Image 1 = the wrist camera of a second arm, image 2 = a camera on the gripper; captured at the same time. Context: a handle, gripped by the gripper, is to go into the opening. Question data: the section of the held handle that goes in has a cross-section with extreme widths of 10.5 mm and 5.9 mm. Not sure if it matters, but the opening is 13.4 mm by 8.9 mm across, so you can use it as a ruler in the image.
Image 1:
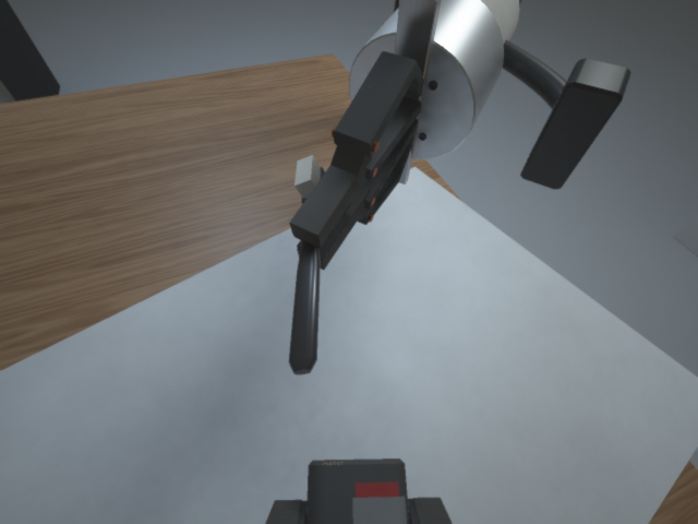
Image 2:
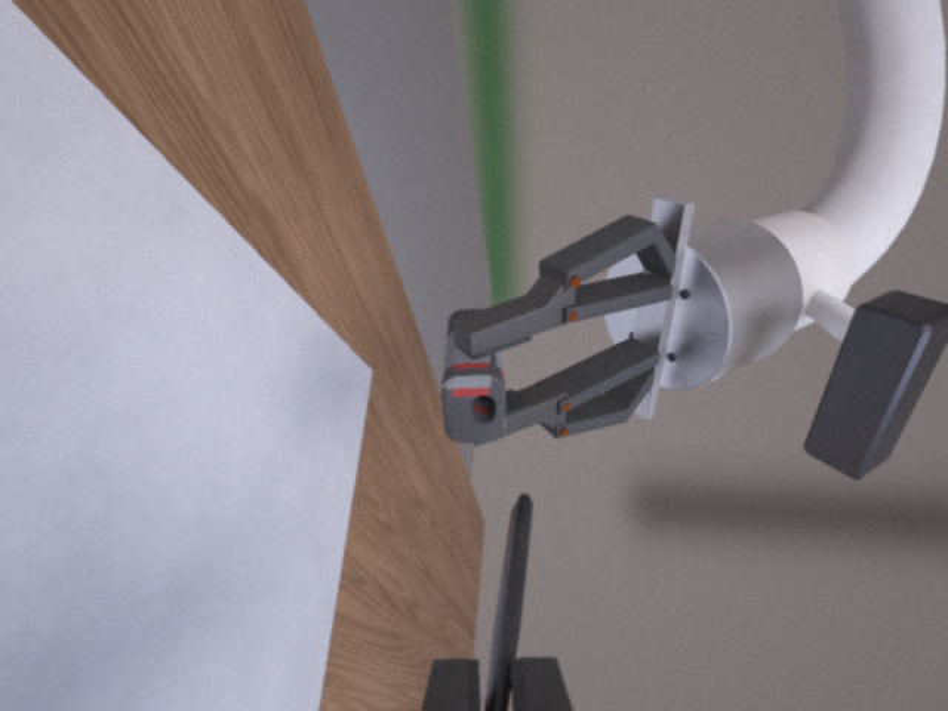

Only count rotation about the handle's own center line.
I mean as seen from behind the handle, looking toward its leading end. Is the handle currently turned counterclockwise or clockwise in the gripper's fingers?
clockwise
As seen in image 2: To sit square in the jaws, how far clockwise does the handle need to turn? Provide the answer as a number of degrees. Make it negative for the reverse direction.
-22
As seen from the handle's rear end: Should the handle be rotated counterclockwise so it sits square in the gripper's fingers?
yes
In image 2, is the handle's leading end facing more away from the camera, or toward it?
away
